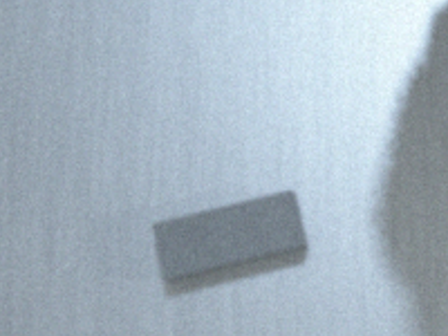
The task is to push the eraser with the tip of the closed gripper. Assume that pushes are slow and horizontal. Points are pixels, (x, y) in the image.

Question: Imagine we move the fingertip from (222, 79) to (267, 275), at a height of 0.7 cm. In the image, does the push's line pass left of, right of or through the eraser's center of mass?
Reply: Right of it

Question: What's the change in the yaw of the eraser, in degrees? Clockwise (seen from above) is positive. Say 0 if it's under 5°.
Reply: 59
